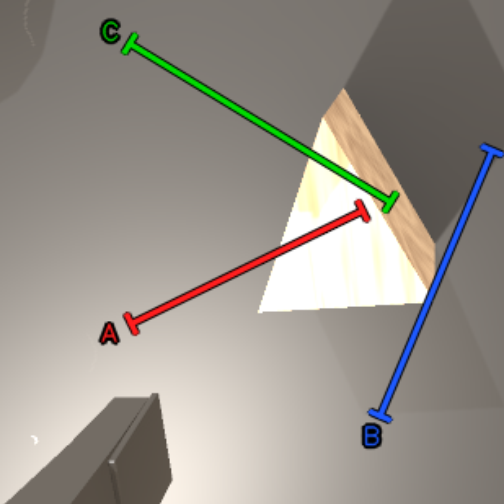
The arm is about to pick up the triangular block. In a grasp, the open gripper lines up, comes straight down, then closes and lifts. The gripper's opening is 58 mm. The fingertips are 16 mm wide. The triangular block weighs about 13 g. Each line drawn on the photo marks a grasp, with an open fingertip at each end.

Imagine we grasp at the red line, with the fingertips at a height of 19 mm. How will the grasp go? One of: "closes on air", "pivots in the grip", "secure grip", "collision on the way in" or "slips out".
collision on the way in
